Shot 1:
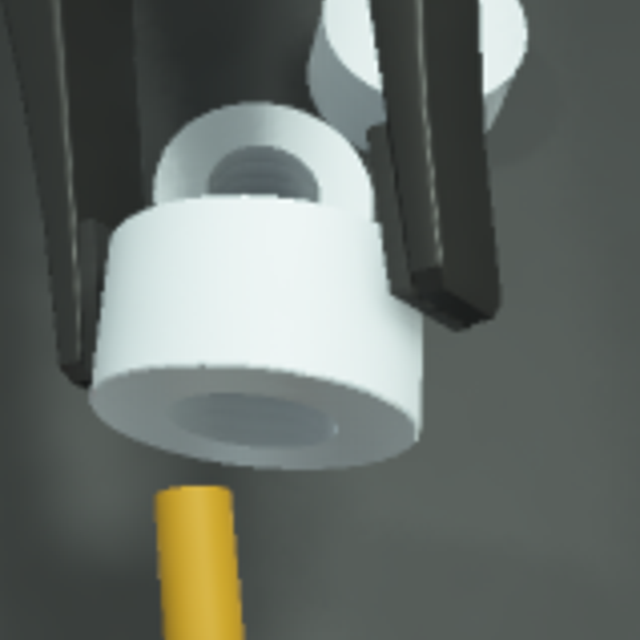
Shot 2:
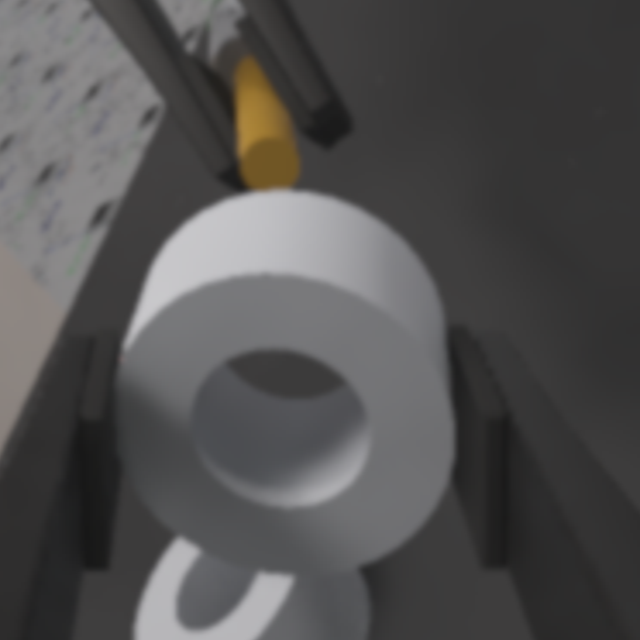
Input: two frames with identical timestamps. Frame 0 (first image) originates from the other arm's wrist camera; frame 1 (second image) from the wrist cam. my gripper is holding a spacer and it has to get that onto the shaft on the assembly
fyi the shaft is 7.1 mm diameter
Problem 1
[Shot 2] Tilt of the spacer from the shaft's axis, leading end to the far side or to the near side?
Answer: Near side
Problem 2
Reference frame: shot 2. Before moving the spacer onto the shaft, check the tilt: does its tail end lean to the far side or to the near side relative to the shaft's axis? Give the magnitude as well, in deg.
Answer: Far side, 6°
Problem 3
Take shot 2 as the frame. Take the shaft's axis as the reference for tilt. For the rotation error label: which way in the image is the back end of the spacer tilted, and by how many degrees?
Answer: Left, 8°
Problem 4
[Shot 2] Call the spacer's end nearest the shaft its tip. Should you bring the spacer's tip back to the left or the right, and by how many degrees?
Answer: The left, 8°
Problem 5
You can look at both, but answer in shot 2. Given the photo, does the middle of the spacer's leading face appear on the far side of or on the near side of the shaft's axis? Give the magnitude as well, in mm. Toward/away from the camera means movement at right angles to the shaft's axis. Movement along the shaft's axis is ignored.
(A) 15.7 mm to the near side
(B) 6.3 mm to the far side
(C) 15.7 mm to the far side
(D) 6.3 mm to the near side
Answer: C
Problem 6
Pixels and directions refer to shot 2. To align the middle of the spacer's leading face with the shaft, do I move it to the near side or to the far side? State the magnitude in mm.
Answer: Near side, 15.7 mm
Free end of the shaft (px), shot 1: (192, 494)
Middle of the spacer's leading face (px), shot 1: (251, 421)
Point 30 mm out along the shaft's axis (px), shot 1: (168, 197)
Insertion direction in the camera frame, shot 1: [0.04, 0.91, -0.42]
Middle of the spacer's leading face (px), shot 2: (290, 329)
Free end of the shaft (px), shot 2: (270, 165)
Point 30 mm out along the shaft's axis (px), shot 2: (284, 263)
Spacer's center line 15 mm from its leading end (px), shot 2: (281, 411)
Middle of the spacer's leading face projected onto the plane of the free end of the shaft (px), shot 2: (285, 292)
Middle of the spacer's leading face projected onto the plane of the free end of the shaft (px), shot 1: (261, 521)
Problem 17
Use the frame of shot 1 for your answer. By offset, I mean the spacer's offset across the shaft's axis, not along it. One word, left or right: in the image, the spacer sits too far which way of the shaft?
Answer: right
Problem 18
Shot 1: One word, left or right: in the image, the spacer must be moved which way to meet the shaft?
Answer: left
